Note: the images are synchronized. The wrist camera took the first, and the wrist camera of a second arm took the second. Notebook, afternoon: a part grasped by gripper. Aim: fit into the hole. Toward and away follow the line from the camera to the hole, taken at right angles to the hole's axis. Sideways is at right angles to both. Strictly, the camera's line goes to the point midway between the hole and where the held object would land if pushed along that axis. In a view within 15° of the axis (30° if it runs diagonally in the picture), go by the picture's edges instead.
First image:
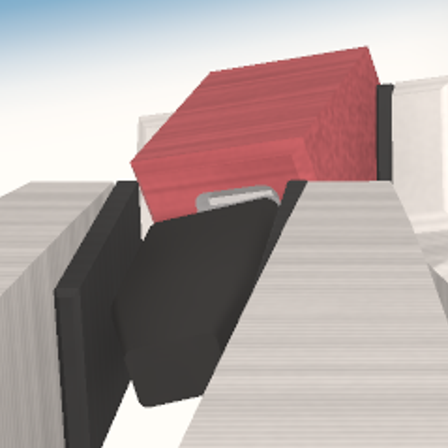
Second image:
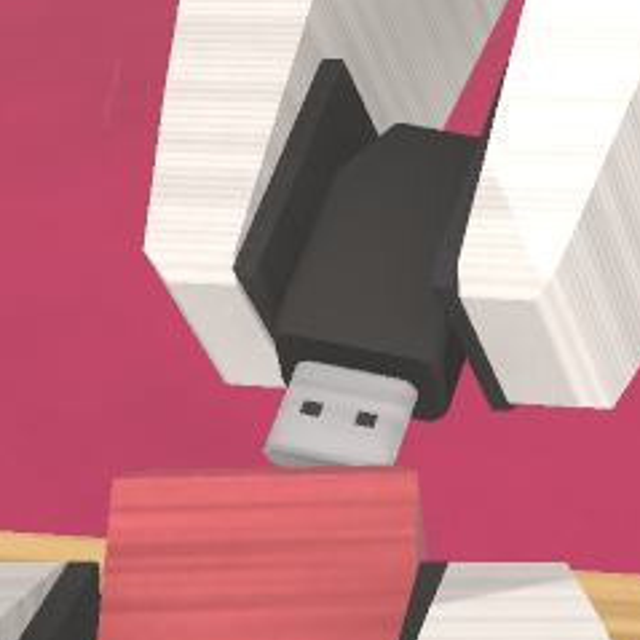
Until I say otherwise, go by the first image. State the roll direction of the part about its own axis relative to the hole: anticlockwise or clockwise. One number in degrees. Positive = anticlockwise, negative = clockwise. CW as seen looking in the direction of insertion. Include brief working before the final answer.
Across its tip, its midline runs from x=193, y=224 to x=281, y=203
Matched to the hole, that would run from x=193, y=225 to x=281, y=202
So it's rolled about 2° clockwise
Answer: -2
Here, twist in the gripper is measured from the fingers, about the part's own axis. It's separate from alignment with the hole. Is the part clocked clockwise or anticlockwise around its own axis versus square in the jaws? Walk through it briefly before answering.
Across its tip, its midline runs from x=193, y=224 to x=281, y=203
Square in the fingers, that would run from x=191, y=214 to x=283, y=213
So it's rolled about 14° anticlockwise
Answer: anticlockwise
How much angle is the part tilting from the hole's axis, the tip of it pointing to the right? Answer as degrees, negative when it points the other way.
-7
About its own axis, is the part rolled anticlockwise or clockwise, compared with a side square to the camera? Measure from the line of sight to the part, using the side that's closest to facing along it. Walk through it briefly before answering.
Across its tip, its midline runs from x=193, y=224 to x=281, y=203
Square to the camera, that would run from x=194, y=198 to x=280, y=229
So it's rolled about 35° anticlockwise
Answer: anticlockwise
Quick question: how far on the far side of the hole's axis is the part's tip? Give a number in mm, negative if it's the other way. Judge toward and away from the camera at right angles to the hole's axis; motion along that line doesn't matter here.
-1.7
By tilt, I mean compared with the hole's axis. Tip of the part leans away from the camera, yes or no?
Yes
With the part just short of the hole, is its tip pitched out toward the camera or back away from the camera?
Back away from the camera
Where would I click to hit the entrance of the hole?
x=237, y=202
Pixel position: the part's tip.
x=237, y=213
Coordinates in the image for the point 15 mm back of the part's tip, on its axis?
x=206, y=294
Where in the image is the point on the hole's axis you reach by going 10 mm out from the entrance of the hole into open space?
x=191, y=264
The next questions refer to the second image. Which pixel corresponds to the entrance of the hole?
x=295, y=510
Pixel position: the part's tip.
x=324, y=467
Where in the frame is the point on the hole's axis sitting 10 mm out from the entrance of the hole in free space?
x=301, y=371
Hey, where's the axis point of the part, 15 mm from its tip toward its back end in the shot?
x=393, y=281
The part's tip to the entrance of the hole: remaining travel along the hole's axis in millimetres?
3.2 mm
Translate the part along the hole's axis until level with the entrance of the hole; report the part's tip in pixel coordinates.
x=323, y=513
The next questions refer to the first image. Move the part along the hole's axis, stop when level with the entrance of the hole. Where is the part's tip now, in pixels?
x=251, y=194
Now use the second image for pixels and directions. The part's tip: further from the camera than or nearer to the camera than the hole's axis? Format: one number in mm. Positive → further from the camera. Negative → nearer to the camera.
0.4
